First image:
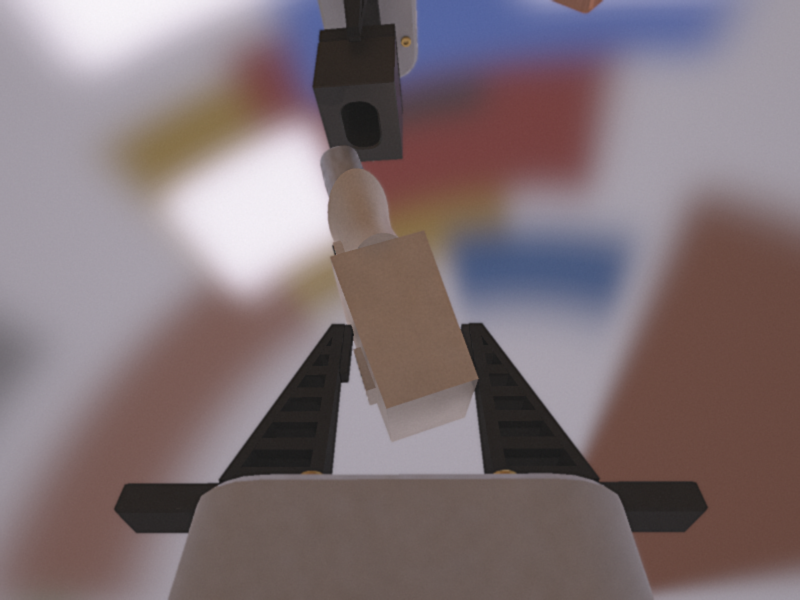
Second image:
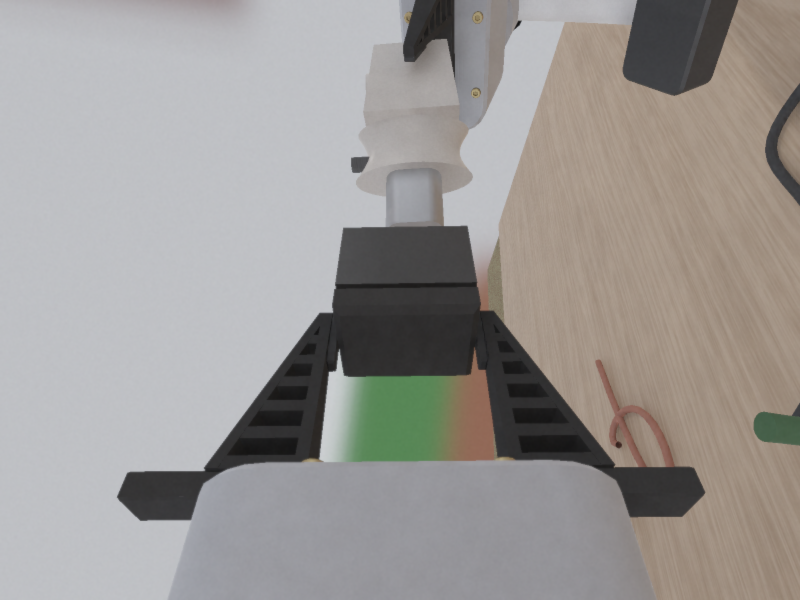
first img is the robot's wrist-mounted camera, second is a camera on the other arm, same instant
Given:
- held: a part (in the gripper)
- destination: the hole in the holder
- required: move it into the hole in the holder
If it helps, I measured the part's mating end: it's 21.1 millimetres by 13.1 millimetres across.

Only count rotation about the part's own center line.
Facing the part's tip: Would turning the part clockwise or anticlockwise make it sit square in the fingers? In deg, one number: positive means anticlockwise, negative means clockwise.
0
